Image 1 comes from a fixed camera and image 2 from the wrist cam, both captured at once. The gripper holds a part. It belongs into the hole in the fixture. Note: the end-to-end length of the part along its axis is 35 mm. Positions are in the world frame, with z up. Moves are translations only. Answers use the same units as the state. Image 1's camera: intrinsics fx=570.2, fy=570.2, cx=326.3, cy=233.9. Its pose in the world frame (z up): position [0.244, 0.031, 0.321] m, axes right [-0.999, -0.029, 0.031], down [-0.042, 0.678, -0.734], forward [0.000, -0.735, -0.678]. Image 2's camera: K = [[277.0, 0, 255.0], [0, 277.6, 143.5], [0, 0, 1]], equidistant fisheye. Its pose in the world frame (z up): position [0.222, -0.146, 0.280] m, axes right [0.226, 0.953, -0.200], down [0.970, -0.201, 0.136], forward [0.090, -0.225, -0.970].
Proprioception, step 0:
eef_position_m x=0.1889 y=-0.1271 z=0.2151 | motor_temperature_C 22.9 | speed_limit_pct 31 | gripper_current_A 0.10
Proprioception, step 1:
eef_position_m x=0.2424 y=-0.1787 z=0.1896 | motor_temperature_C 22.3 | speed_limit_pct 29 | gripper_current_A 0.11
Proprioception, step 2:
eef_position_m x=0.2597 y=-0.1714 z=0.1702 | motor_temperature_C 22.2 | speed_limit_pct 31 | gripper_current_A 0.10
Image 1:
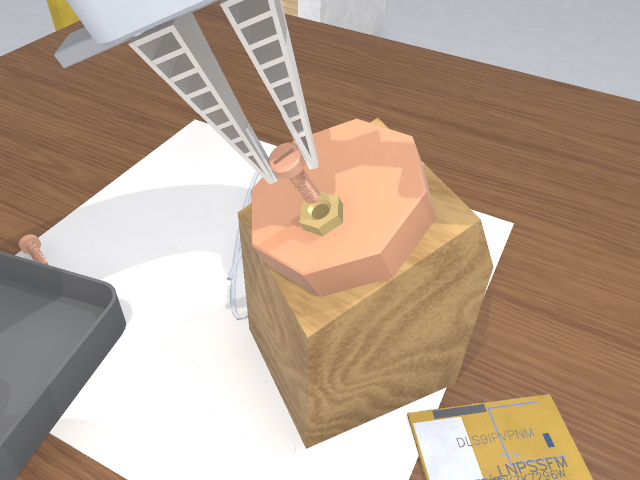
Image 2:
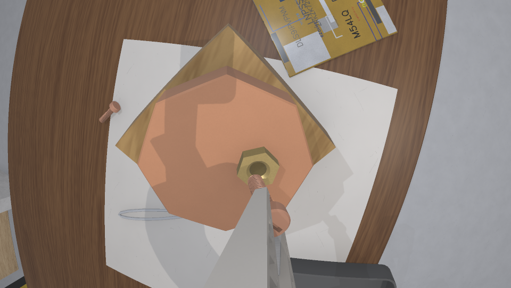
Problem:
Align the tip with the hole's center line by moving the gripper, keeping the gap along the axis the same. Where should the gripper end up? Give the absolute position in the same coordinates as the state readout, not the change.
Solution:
x=0.2592 y=-0.1688 z=0.1698
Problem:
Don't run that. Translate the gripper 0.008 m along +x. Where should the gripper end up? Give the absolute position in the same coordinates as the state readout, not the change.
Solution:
x=0.2677 y=-0.1714 z=0.1702
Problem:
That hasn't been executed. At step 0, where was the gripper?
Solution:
x=0.1889 y=-0.1271 z=0.2151
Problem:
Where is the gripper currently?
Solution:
x=0.2597 y=-0.1714 z=0.1702
